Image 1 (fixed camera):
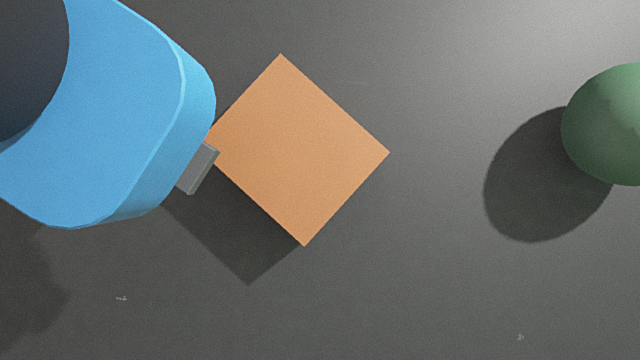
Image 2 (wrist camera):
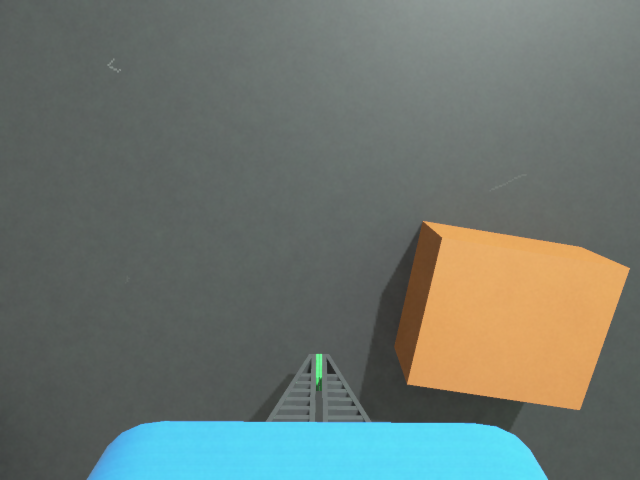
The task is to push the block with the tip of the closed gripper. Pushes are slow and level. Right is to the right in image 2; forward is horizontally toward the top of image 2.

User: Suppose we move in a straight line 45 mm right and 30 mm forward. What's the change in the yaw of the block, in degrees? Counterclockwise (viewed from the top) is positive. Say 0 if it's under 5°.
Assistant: -13

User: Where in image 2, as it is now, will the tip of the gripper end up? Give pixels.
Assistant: [438, 288]

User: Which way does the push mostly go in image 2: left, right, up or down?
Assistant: right

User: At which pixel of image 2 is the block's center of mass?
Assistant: [498, 312]
